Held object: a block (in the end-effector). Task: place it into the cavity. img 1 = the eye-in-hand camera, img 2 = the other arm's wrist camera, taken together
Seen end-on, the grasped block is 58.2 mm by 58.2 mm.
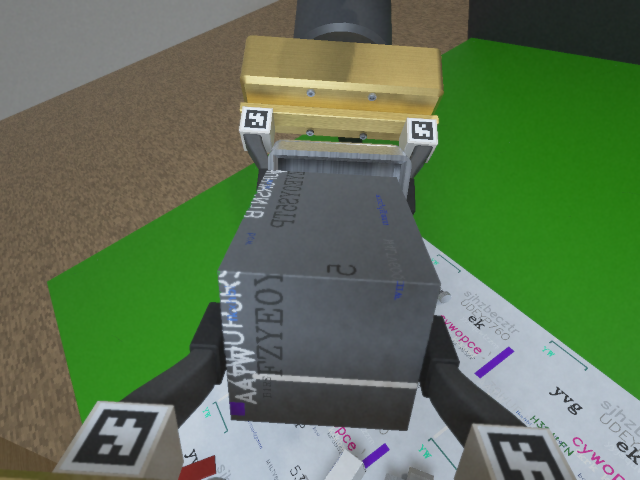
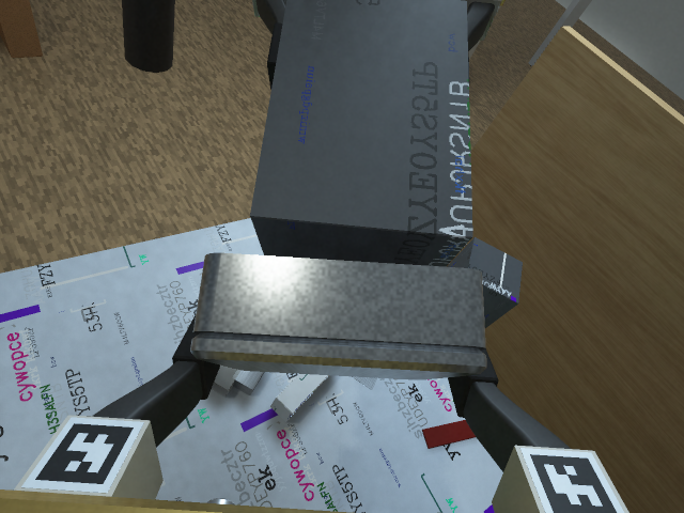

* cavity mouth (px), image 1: (335, 219)
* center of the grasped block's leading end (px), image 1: (328, 231)
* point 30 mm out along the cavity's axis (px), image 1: (338, 246)
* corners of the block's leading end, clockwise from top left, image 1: (267, 169), (396, 176), (381, 284), (268, 278)
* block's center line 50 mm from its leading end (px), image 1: (325, 291)
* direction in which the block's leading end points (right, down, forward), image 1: [0.03, -0.47, 0.88]
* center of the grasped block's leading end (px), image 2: (353, 263)
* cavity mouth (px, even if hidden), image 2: (339, 292)
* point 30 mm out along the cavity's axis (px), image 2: (344, 204)
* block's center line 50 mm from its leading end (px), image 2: (363, 134)
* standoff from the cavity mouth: 10 mm
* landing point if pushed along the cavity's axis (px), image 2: (351, 294)
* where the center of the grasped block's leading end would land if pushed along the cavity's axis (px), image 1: (327, 222)
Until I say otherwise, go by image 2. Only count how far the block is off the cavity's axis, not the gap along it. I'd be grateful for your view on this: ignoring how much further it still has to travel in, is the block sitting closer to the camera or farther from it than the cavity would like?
farther
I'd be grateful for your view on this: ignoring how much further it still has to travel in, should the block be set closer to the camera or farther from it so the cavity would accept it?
closer
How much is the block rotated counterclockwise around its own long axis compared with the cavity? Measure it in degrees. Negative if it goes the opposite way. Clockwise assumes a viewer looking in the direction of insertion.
0
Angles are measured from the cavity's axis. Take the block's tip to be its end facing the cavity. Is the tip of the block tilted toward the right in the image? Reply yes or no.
no
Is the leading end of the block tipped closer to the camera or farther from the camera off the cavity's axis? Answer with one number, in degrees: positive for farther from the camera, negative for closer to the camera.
-2
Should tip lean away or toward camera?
away
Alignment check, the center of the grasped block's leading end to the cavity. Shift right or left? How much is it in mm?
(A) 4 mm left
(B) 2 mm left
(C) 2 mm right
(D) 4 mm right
A
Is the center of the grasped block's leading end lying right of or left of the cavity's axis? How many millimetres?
right, 4 mm
